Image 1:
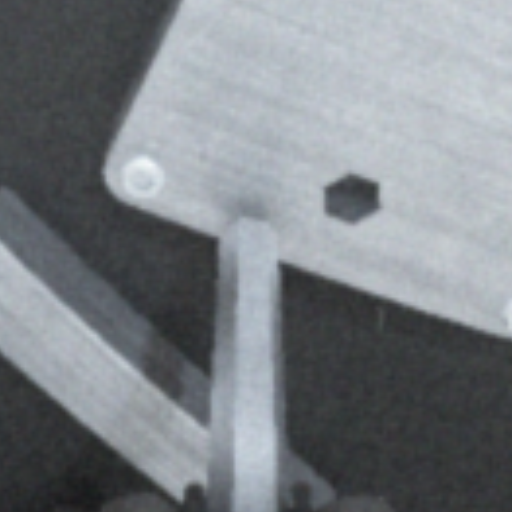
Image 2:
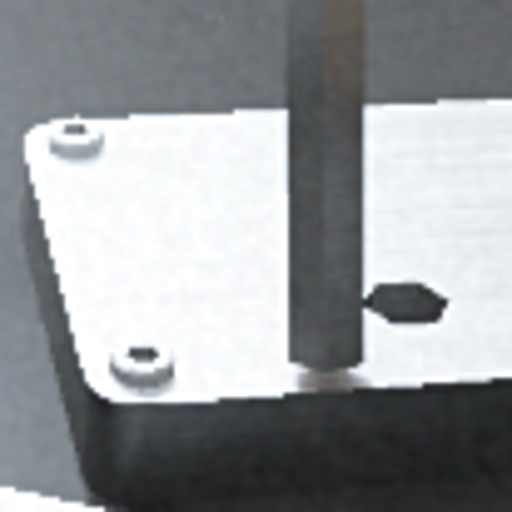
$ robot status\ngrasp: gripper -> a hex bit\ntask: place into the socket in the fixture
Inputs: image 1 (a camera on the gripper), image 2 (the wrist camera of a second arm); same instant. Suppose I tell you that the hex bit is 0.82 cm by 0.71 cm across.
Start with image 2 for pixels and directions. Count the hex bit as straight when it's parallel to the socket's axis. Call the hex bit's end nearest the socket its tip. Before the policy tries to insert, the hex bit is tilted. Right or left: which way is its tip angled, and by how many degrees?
Right, 4.8 degrees
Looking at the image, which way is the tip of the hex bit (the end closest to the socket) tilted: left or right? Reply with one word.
right
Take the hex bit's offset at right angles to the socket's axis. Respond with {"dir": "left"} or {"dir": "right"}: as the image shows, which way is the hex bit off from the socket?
{"dir": "left"}
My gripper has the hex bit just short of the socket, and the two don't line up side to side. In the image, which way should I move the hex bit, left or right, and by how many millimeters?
Right, 7.2 mm
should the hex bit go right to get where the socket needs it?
yes
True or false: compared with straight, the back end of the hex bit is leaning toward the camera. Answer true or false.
false
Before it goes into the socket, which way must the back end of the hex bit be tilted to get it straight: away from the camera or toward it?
The back end must be tilted 5.2° toward the camera.
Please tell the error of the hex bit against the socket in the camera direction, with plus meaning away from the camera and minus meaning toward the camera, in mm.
-13.9 mm
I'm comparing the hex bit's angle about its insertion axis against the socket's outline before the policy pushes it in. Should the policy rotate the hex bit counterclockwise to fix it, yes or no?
No.
